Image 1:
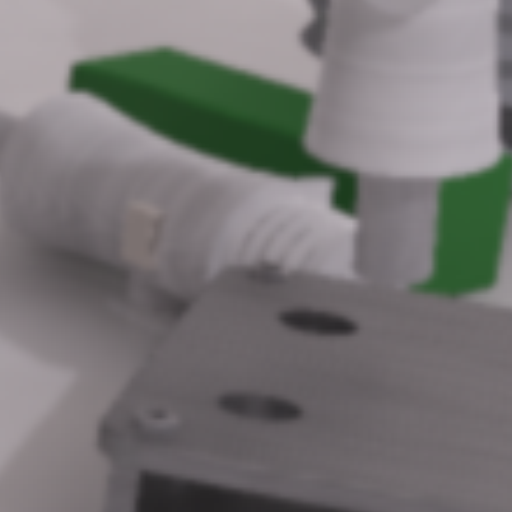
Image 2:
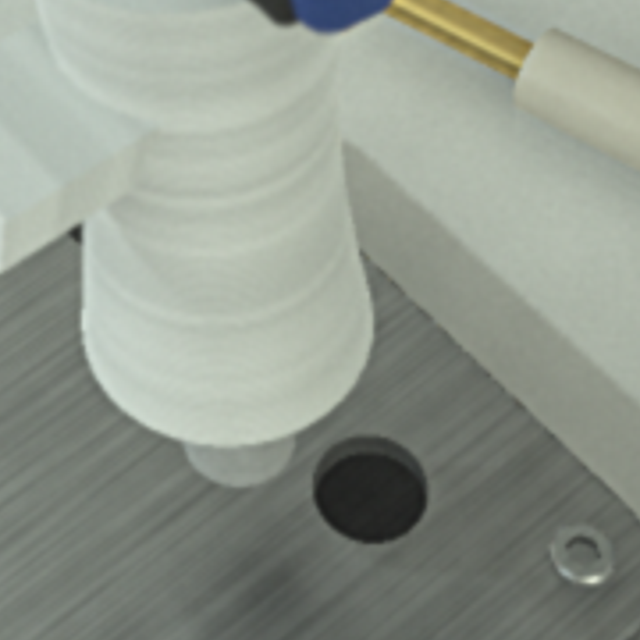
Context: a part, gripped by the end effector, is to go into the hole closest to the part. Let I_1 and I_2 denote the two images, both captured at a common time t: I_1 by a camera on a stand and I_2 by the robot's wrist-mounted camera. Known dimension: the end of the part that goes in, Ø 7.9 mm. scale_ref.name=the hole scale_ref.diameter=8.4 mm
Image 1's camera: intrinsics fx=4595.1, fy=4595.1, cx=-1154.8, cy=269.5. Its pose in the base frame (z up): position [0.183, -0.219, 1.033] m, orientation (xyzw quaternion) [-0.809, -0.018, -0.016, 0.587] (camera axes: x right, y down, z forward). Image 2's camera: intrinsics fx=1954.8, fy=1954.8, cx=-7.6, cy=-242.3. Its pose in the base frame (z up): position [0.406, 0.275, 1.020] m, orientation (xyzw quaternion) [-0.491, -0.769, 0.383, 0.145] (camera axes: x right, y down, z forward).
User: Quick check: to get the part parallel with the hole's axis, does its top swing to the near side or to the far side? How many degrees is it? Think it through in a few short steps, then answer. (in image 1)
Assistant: Bottom at (391, 273)
20 mm back along its center line: (406, 91)
If it were straight, that would be at (420, 89)
The difference has a component of 2.6 px to the near side
At about 2.37 px/mm, that's 2.6 / 2.37 = 1.1 mm
Its top leans asin(1.1 / 20) = 3° that way, so its bottom points to the far side
Answer: 3° to the far side
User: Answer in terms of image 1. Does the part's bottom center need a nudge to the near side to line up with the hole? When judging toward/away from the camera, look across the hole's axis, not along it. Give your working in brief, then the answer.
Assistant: Image 1: bottom at (391, 273), hole at (317, 322)
Image 2: bottom at (239, 438), hole at (369, 488)
Let g be the gap along the axis, d the offset away from image 1's camera, and s the offset to the right in image 1
s ≈ 6.5 mm
In image 1 it looks 6.2 mm out along the axis: 0.96 g + 0.29 d = 6.2
In image 2 it looks 3.2 mm out along the axis: 0.45 g - 0.61 d - 0.65 s = 3.2
Solving: g = 8.3 mm, d = -6.1 mm
Answer: no
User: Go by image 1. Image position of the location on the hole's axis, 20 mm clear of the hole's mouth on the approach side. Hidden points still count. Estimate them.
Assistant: (345, 143)
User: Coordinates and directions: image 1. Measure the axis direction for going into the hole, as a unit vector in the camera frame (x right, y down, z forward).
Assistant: [-0.05, 0.95, 0.31]
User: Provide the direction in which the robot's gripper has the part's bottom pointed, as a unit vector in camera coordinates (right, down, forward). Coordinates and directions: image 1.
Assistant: [0.04, 0.94, 0.34]
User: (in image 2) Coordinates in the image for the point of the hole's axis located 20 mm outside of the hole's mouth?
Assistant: (362, 342)
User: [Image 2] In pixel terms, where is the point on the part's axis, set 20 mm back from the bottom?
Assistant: (219, 258)
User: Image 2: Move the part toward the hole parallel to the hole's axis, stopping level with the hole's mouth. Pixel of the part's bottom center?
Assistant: (247, 495)
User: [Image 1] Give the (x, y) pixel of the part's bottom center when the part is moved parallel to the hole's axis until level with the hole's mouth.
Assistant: (379, 348)
